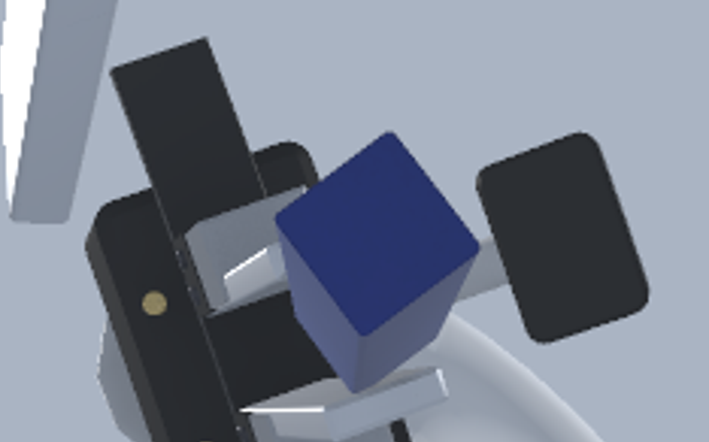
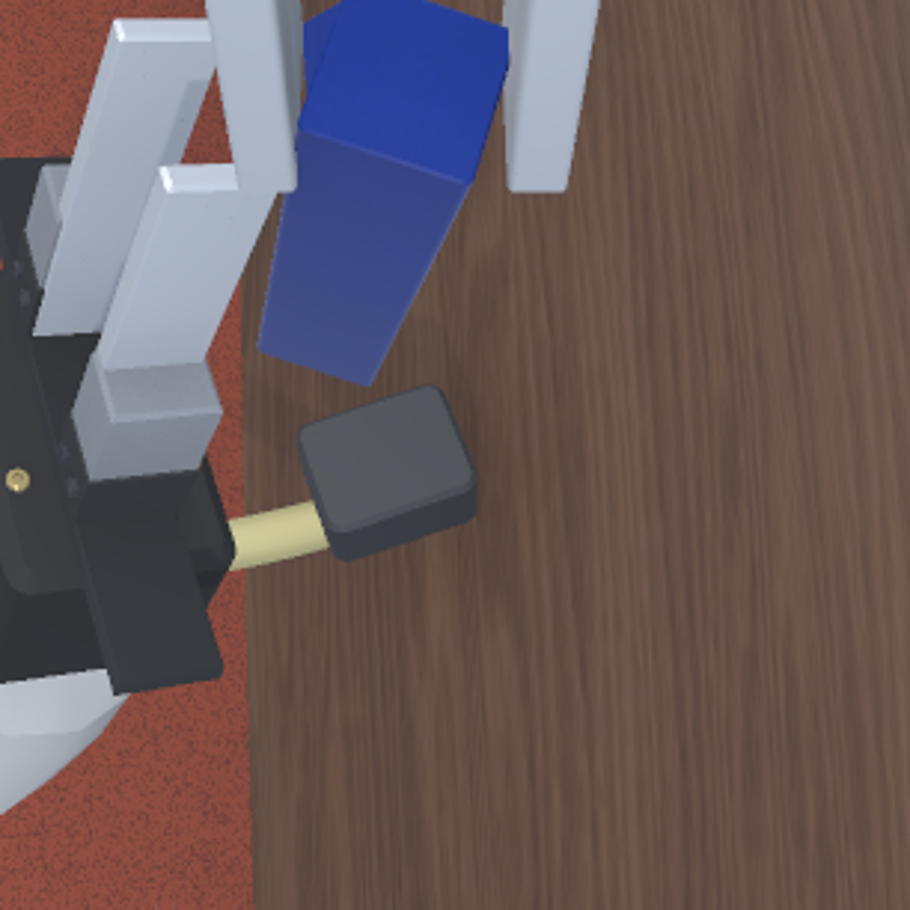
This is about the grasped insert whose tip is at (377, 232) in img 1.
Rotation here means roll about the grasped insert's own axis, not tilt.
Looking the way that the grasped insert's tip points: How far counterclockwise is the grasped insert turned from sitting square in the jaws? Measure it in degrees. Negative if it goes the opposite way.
-17

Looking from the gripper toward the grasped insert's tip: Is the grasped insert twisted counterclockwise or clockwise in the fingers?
Clockwise

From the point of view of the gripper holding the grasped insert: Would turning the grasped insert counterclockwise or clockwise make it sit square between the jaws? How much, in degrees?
17° counterclockwise

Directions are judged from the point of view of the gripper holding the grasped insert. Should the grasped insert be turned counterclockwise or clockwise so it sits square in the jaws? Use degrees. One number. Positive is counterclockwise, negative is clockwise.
17
